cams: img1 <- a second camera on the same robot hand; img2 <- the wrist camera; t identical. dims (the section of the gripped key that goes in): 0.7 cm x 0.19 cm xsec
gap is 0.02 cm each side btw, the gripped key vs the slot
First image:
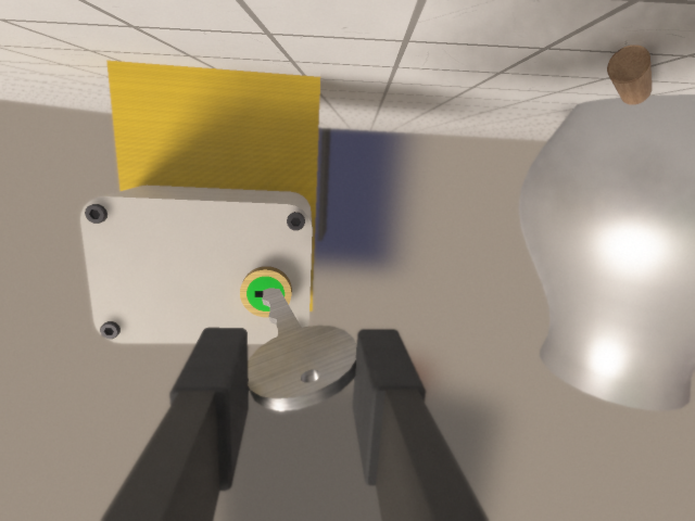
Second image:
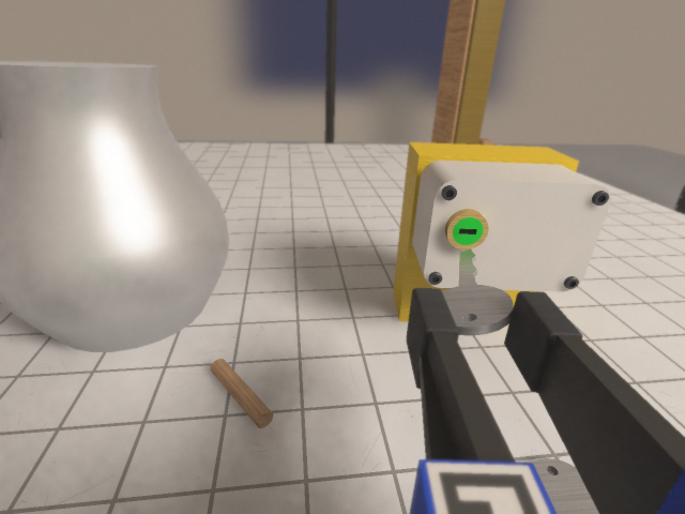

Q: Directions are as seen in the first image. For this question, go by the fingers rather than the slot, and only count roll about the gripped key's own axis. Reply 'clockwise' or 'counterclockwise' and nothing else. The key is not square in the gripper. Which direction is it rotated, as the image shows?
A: counterclockwise
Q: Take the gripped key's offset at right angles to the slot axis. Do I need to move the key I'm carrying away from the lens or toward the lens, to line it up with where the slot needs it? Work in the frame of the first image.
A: I need to move it away from the lens.
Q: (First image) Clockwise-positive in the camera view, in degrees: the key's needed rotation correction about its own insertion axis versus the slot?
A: 15°
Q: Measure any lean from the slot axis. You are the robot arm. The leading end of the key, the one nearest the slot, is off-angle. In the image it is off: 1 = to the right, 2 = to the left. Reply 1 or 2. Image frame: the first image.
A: 2
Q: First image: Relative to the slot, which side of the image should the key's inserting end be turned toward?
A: Right
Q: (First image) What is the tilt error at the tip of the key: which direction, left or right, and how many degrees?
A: Left, 15°
